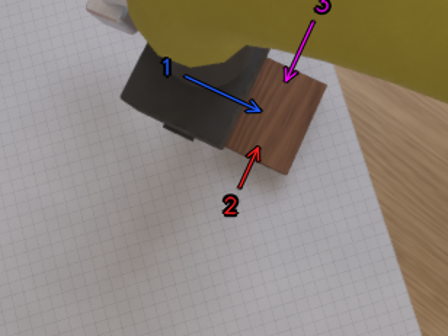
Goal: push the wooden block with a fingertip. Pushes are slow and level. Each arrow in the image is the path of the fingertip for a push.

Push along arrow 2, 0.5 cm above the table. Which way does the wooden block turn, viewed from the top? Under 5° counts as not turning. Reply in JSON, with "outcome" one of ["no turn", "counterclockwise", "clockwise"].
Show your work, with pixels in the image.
The push goes from (239, 187) to (257, 147).
In the image, it goes mostly up.
The center of mass is at (273, 116).
The push's line passes through the center of mass.
Pushing up, through the center of mass, slides it with almost no turn.
Answer: {"outcome": "no turn"}
